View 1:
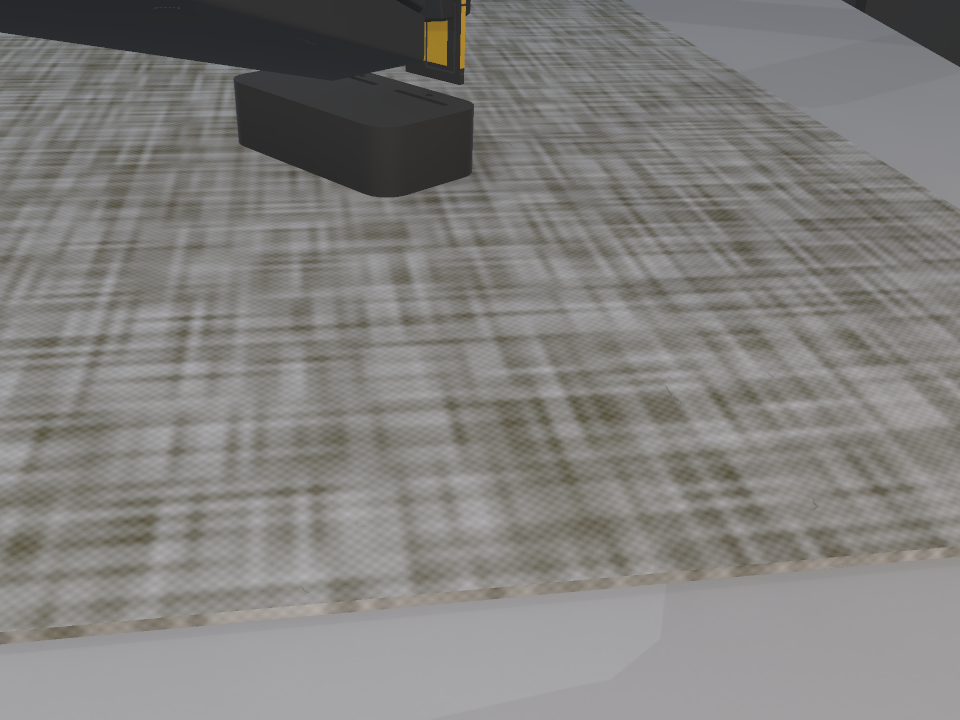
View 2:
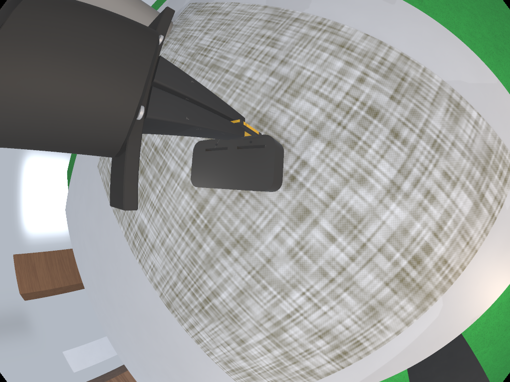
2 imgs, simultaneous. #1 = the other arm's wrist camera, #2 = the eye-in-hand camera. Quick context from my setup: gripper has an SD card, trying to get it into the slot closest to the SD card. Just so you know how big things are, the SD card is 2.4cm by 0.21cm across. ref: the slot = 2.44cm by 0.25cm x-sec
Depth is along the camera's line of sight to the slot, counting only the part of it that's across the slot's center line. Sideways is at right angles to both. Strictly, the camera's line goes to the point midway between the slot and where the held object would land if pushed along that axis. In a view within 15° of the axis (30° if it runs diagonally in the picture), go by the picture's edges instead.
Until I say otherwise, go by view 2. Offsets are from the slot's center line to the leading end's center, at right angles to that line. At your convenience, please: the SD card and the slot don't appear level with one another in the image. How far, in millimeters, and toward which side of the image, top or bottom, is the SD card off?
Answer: Toward the top, 5.7 mm
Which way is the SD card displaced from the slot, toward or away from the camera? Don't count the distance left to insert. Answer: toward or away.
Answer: away
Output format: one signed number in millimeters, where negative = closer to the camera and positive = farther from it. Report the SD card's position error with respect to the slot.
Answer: 3.6
